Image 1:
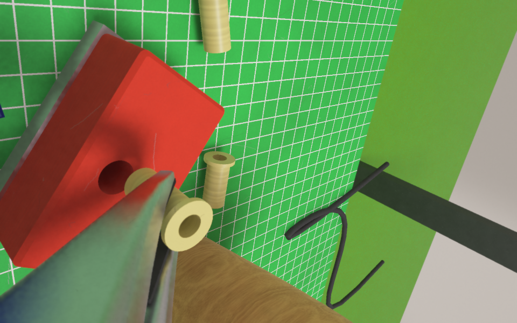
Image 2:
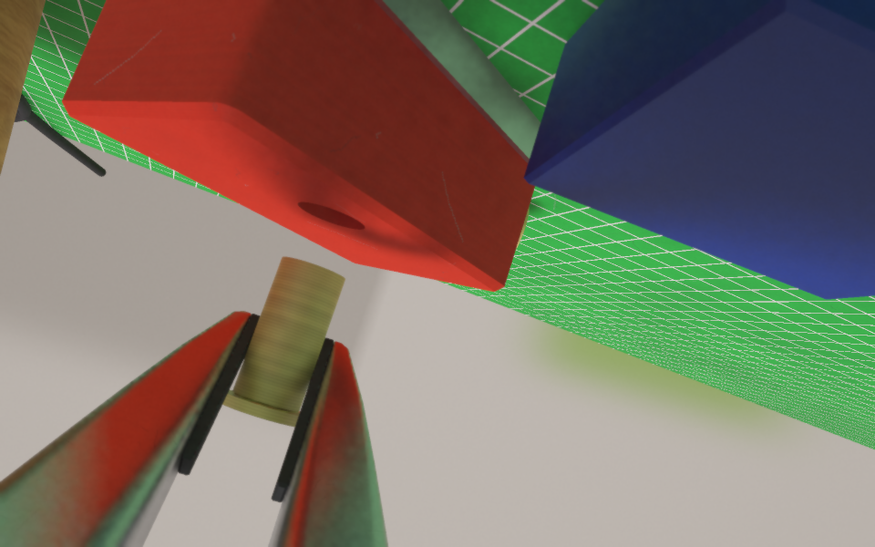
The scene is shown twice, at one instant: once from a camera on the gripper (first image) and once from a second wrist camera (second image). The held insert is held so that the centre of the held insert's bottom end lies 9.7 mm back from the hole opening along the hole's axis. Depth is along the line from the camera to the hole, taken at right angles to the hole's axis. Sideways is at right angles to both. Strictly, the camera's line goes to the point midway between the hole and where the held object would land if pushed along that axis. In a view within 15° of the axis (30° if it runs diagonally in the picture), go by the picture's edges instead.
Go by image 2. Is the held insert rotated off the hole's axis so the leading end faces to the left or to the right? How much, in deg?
0 degrees
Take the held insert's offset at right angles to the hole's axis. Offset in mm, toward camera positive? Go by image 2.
-4.1 mm
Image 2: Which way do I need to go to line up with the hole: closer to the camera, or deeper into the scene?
Closer to the camera.
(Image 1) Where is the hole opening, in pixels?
[116, 177]
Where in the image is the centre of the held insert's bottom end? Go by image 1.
[141, 184]
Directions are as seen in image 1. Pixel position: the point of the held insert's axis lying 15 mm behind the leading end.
[166, 205]
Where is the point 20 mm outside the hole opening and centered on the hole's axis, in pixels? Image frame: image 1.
[147, 204]
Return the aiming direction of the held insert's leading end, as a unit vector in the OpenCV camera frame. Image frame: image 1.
[-0.68, -0.40, 0.61]
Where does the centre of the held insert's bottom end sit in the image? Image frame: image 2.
[313, 268]
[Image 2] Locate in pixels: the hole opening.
[331, 216]
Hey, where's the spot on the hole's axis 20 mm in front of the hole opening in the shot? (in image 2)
[294, 319]
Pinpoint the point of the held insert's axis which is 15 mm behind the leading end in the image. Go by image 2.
[286, 345]
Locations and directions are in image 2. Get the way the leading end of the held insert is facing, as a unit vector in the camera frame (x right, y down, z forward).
[0.30, -0.94, 0.18]
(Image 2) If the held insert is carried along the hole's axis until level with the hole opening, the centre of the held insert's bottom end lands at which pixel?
[331, 220]
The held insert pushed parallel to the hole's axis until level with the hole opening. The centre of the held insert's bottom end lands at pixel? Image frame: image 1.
[127, 172]
